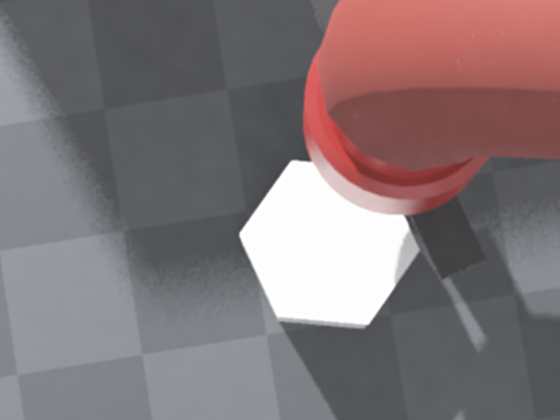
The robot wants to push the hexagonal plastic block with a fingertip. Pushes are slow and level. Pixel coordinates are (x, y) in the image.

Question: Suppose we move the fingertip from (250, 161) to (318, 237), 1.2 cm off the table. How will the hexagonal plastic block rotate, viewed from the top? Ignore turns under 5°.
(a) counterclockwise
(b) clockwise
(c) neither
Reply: c
